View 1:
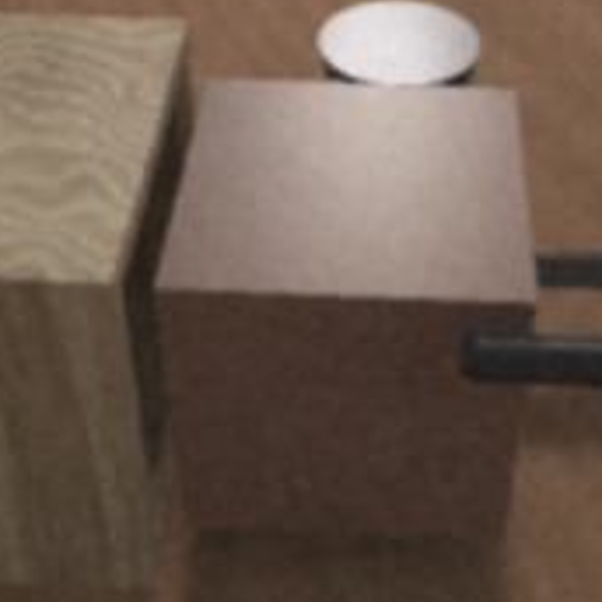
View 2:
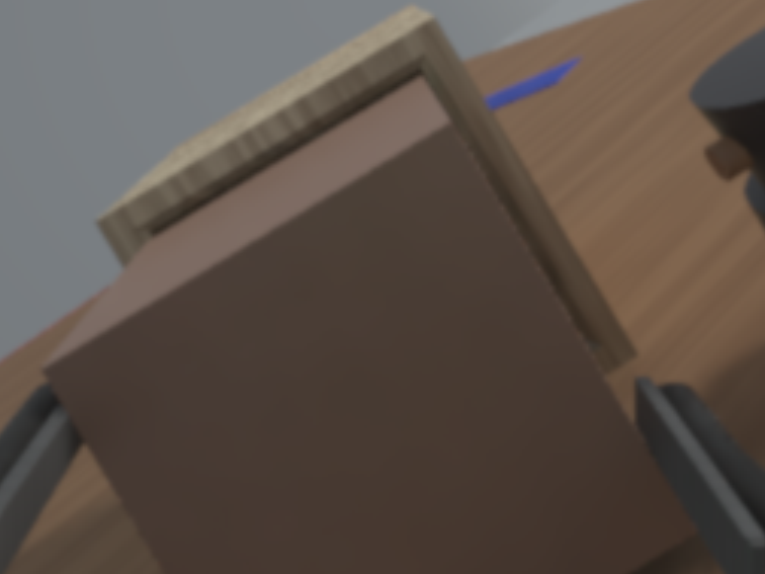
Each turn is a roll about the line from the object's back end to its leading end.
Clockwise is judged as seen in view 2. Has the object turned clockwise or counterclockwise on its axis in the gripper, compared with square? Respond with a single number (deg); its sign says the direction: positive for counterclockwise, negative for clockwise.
31
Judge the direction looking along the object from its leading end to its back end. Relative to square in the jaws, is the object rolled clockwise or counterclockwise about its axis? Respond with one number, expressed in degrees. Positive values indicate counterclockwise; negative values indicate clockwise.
-31
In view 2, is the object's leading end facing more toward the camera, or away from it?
away
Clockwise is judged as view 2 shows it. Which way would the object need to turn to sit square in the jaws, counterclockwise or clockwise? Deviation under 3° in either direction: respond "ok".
clockwise
